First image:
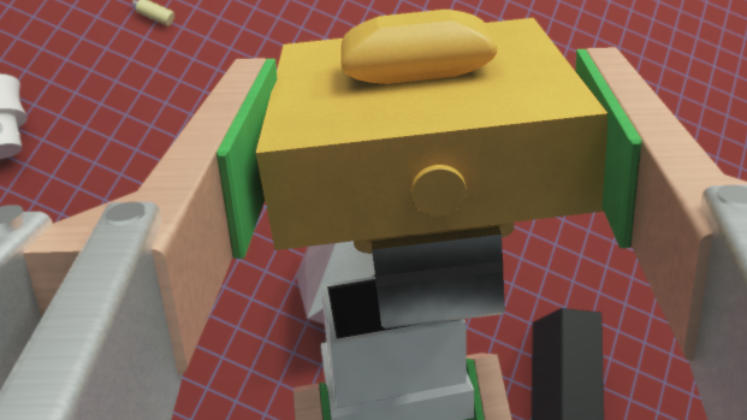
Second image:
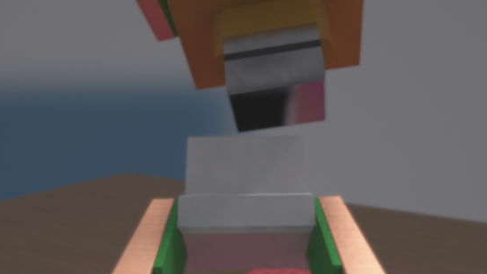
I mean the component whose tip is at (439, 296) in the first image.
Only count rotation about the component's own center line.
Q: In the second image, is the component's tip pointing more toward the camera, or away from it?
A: Toward
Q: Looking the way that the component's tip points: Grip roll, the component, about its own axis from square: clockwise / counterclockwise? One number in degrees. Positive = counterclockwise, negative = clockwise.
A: 5
